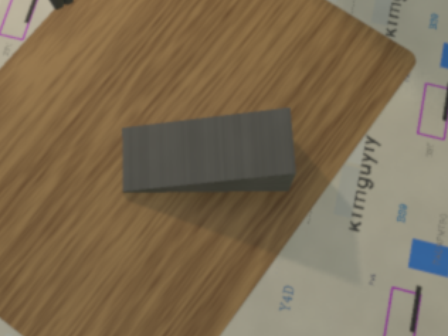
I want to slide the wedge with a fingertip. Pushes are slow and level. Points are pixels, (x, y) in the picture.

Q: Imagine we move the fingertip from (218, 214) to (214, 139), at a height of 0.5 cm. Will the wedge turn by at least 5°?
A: Yes.
